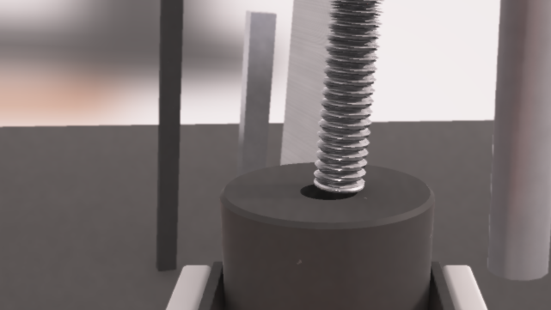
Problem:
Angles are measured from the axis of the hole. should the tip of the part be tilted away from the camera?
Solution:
no

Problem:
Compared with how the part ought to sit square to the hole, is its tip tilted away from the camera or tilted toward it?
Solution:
Away from the camera

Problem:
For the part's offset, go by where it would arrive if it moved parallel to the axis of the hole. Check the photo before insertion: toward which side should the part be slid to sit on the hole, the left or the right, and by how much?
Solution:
The left, 1.8 mm

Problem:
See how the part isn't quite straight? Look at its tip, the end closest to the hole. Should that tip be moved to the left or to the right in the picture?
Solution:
Right

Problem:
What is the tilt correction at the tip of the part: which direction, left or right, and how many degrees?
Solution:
Right, 5°

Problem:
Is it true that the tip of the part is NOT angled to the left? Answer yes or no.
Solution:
no

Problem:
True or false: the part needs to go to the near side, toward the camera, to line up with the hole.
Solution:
True

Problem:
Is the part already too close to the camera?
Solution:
No
